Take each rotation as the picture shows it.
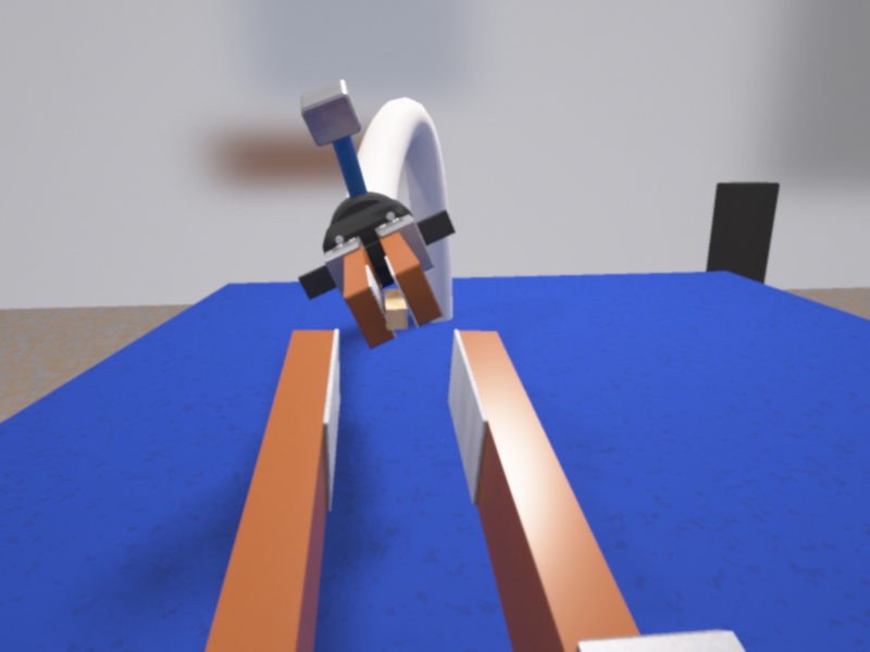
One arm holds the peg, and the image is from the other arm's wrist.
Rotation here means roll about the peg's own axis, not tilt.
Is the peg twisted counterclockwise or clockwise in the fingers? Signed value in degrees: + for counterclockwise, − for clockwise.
-23
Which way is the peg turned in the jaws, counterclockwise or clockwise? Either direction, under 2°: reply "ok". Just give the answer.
clockwise
